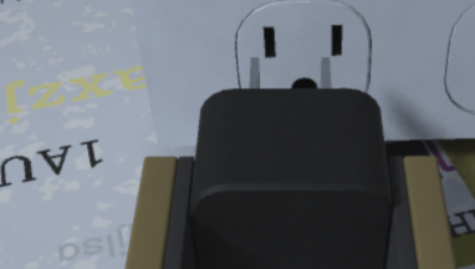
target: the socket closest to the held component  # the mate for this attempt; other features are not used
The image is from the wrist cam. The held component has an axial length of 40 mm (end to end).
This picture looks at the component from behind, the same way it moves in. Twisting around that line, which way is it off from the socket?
Clockwise.
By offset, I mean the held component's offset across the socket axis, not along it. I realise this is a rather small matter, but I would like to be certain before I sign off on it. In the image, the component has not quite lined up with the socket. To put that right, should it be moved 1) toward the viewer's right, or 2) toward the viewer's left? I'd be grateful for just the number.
1
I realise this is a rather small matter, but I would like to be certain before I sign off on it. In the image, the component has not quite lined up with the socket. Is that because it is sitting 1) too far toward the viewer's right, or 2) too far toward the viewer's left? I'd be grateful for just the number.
2
